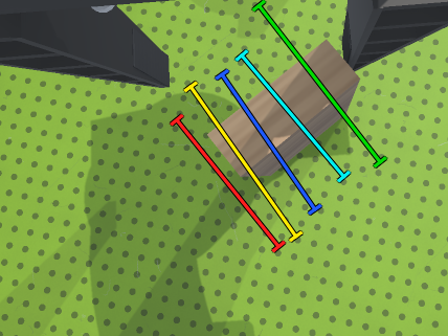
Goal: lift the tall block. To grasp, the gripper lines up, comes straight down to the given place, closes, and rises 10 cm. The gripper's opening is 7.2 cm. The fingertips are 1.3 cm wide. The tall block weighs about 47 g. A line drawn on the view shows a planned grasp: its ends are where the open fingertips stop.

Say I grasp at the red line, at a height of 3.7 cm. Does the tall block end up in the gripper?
No
